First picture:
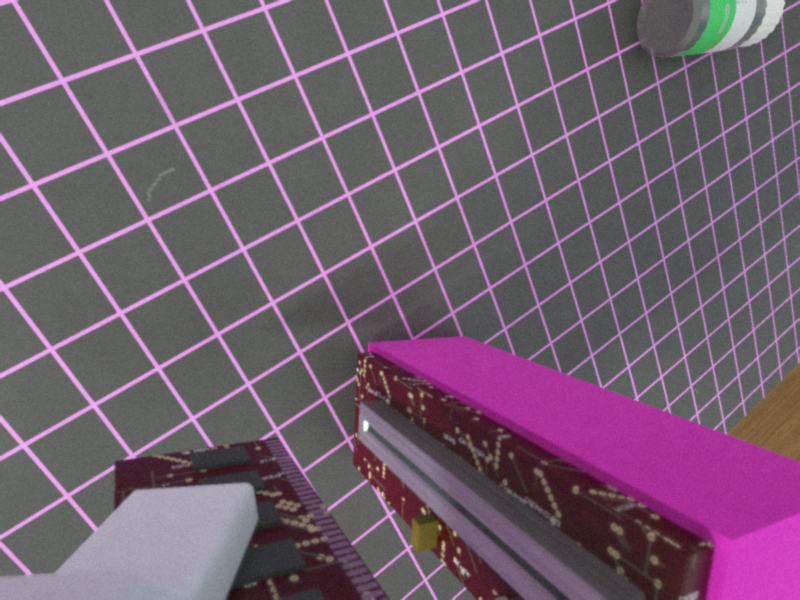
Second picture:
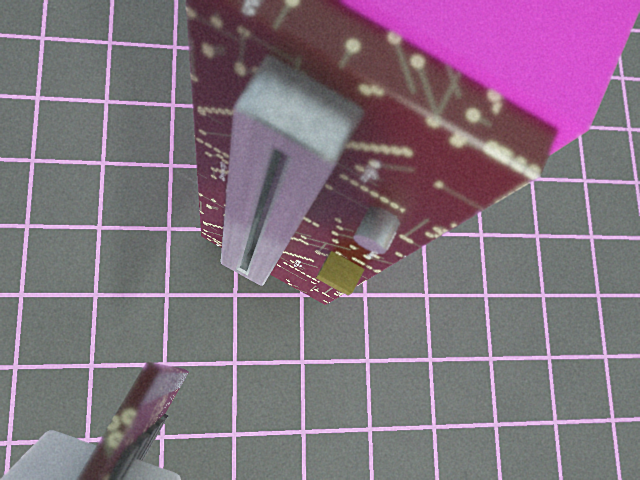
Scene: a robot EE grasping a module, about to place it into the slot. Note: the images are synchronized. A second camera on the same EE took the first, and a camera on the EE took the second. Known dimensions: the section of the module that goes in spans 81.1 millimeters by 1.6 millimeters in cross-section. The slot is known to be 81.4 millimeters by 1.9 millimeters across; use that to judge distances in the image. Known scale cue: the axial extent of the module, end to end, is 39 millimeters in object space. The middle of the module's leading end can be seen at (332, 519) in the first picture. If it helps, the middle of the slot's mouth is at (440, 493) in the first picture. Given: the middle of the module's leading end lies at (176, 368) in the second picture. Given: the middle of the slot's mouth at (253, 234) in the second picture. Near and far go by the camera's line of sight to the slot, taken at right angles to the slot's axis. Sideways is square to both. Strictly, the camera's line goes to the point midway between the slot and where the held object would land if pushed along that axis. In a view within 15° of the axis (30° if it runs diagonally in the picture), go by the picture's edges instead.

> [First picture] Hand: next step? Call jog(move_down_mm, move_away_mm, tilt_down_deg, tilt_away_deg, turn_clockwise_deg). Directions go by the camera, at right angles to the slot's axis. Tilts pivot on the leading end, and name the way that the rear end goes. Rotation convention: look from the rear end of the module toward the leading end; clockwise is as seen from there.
jog(0.0, 0.0, 0, 0, 0)
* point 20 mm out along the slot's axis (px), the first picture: (358, 512)
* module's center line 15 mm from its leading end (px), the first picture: (256, 536)
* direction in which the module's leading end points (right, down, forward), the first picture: [0.89, -0.03, 0.46]
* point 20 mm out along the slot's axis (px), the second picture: (194, 336)
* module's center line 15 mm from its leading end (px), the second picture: (126, 455)
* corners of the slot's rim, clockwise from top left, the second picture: (270, 152), (285, 161), (245, 272), (238, 268)
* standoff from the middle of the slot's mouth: 25.8 mm
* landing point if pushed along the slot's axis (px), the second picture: (253, 234)
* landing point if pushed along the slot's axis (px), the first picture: (441, 494)
